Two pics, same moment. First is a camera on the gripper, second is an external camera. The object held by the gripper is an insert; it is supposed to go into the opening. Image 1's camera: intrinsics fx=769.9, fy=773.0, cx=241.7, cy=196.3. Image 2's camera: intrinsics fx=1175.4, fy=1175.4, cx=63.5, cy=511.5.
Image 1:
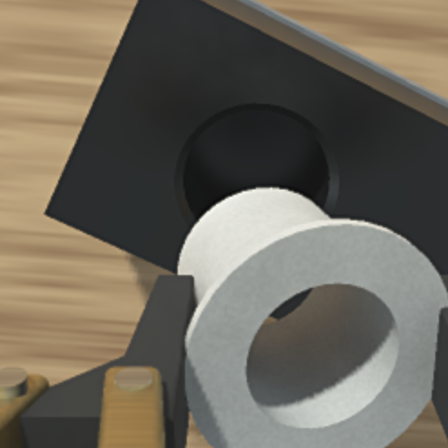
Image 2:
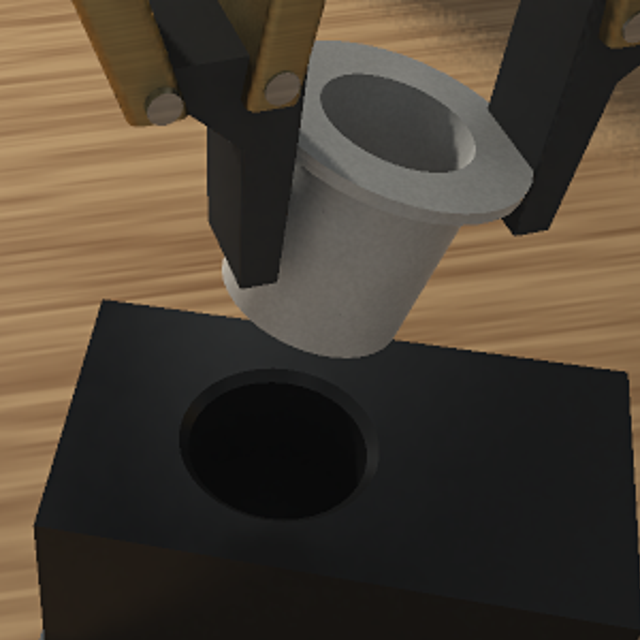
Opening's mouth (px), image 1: (256, 184)
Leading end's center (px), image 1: (260, 267)
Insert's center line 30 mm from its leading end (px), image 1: (317, 349)
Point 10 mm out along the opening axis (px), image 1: (257, 198)
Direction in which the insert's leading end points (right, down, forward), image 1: [-0.27, -0.32, 0.91]
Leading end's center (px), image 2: (311, 291)
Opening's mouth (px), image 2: (278, 441)
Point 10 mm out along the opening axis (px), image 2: (284, 407)
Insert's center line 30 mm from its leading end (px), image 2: (390, 137)
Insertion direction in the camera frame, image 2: [0.03, 0.59, 0.81]
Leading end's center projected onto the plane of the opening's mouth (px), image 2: (281, 450)
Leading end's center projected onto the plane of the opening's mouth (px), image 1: (256, 193)
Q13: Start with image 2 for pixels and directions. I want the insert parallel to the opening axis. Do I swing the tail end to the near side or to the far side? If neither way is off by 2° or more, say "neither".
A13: Near side
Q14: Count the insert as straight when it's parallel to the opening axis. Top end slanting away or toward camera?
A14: away
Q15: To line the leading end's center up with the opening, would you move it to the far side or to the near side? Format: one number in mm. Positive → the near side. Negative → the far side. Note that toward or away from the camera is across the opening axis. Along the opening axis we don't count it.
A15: -2.1
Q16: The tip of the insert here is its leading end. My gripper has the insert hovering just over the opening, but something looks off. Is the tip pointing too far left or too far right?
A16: Too far left.
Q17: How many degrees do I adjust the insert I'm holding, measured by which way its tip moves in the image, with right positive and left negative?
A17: 14°
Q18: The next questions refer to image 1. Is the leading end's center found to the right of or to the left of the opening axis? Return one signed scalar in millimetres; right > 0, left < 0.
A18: -0.2
